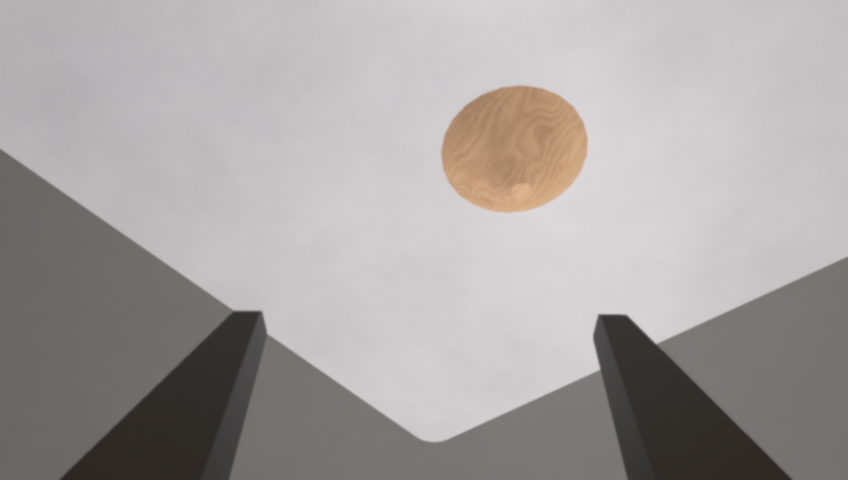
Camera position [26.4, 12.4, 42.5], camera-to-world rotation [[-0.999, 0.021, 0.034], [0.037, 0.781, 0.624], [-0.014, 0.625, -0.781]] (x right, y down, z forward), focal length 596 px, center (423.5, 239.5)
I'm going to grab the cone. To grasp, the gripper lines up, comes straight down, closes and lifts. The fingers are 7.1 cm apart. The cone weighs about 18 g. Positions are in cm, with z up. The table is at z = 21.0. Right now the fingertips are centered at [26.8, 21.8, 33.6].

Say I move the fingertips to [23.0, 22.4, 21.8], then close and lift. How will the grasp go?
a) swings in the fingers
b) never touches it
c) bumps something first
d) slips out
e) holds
b

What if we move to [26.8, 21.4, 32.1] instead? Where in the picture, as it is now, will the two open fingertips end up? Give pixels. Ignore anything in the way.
[275, 262] and [584, 264]

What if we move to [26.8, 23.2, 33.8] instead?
[275, 373] and [588, 376]

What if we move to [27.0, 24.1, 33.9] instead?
[270, 396] and [572, 400]

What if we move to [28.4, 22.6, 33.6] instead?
[198, 348] and [514, 351]
